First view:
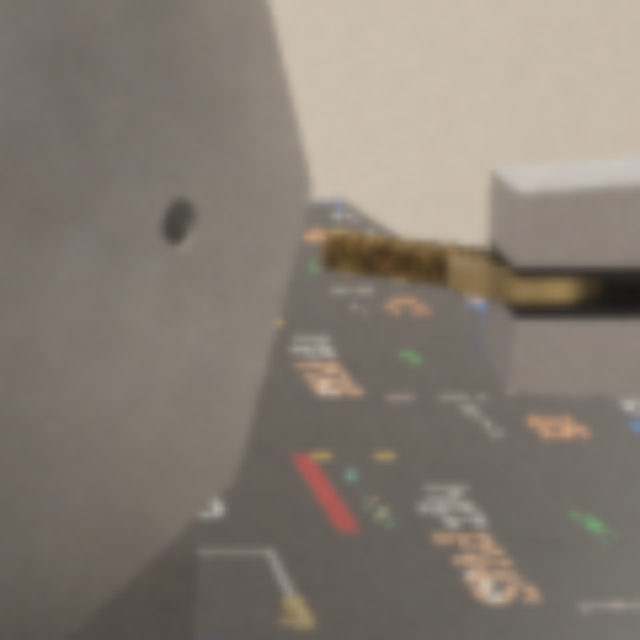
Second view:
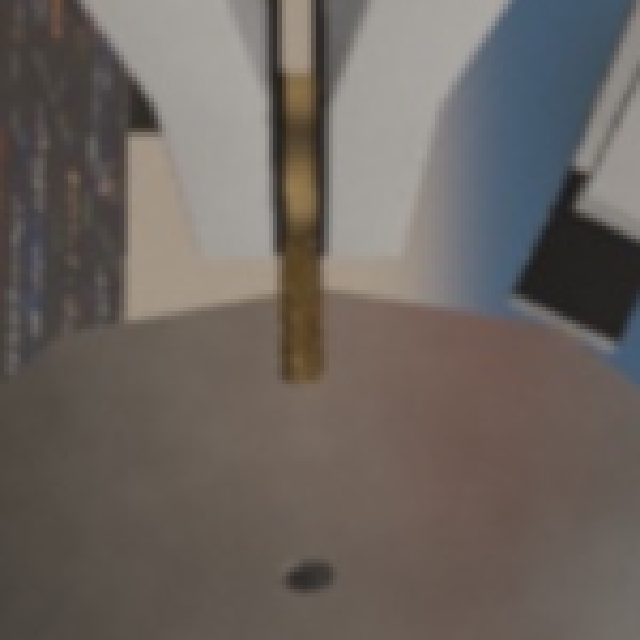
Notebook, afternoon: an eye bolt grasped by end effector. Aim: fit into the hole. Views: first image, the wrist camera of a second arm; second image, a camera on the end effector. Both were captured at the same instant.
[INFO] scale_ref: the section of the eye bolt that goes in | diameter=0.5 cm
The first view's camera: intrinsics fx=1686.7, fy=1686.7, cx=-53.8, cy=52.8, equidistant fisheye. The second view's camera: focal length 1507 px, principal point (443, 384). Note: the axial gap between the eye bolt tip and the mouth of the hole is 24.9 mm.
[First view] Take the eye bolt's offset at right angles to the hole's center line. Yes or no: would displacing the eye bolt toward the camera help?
No
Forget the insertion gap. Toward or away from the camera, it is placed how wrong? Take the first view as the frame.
Too much toward the camera
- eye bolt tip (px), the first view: (331, 250)
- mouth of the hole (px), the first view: (180, 224)
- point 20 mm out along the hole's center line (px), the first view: (311, 241)
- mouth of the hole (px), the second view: (306, 575)
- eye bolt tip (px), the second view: (302, 375)
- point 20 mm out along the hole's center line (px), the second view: (304, 426)
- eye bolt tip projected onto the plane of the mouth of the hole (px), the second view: (305, 561)
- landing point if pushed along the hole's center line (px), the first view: (165, 228)
